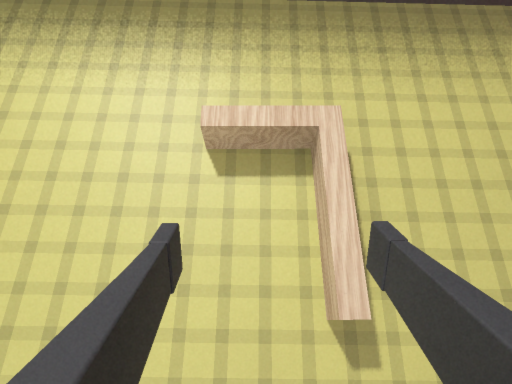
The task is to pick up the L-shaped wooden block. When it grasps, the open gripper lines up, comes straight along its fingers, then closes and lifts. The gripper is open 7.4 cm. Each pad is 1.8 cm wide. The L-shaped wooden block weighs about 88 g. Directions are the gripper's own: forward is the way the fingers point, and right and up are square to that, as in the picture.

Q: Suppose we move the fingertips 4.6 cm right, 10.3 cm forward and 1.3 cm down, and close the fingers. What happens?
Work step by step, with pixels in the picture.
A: Open fingertips: (275, 195) and (377, 194)
Their height above the table: 1.8 cm
Way in: clear.
The fingers overlap it by 2.7 cm from their tips.
Width at the pads: 1.8 cm
Once gripped, the pads press on it head-on.
Weight: about 88 g
Center of mass: (304, 175)
The pads can hold that.
Answer: It's held firmly, and lifts cleanly.
